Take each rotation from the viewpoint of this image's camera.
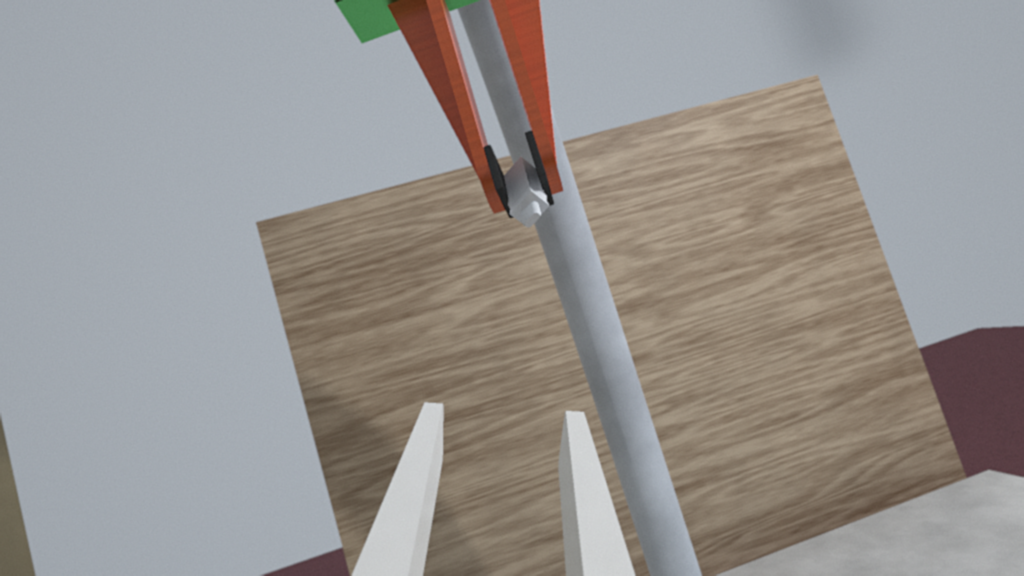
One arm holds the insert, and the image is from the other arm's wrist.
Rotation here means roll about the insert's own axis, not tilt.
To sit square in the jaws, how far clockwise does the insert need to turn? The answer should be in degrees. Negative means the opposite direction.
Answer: 31
